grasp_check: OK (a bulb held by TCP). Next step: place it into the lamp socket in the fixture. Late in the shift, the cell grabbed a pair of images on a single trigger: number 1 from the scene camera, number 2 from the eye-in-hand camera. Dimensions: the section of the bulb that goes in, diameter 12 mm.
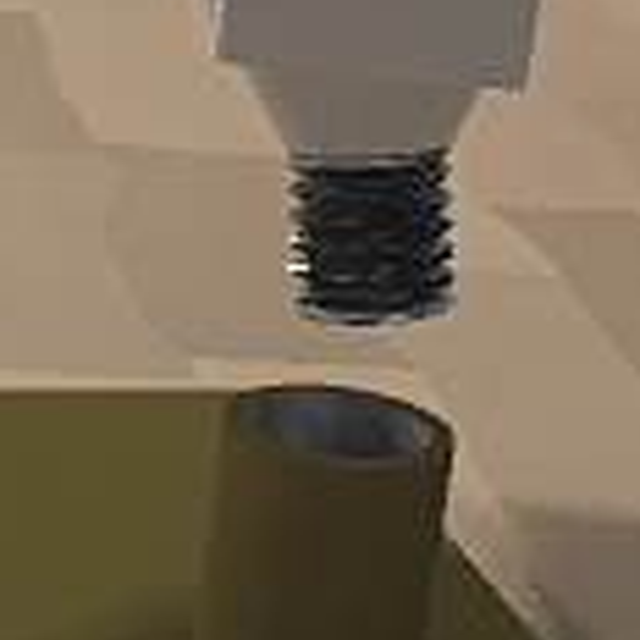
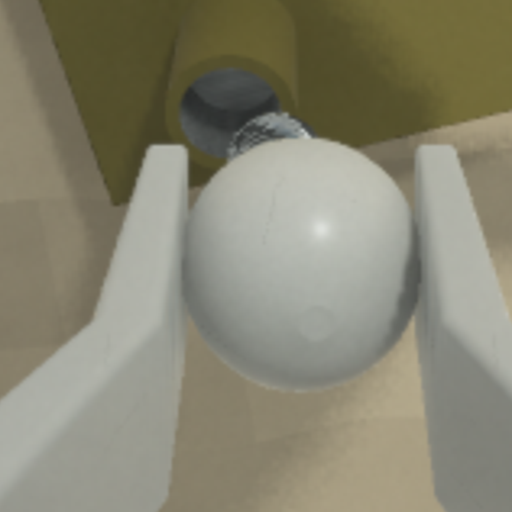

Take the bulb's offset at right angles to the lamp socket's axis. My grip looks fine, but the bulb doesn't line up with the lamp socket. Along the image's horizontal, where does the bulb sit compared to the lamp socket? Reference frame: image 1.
To the right of it.
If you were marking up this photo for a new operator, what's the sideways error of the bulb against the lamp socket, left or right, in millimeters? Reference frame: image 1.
Right, 1.3 mm
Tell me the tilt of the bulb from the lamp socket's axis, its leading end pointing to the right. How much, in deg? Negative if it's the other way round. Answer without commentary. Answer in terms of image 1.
9
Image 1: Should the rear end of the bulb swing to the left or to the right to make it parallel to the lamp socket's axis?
Right
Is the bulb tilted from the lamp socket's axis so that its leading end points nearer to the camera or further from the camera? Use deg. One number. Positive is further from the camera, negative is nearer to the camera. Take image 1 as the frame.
-6
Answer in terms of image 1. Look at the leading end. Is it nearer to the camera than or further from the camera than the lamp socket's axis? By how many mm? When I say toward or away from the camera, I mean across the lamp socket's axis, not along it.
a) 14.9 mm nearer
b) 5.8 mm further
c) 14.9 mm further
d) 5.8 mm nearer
b
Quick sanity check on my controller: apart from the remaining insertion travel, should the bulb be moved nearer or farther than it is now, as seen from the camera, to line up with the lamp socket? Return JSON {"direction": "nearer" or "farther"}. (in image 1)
{"direction": "nearer"}
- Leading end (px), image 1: [373, 308]
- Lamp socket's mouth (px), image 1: [338, 424]
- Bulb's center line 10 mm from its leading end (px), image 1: [369, 172]
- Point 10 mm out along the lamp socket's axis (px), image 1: [356, 292]
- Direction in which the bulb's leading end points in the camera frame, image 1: [0.07, 0.97, 0.22]
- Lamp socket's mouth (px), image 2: [230, 113]
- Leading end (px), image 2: [274, 157]
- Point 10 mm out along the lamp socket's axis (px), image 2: [226, 156]
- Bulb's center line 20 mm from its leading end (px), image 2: [293, 231]
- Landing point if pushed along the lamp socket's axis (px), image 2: [275, 126]
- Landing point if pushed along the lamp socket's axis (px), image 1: [360, 399]
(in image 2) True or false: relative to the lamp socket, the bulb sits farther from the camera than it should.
True
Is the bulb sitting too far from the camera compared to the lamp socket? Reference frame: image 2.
Yes
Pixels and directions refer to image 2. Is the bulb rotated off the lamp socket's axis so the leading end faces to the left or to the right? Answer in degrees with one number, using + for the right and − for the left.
-6
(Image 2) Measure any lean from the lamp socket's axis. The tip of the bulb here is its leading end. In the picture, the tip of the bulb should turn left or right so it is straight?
right
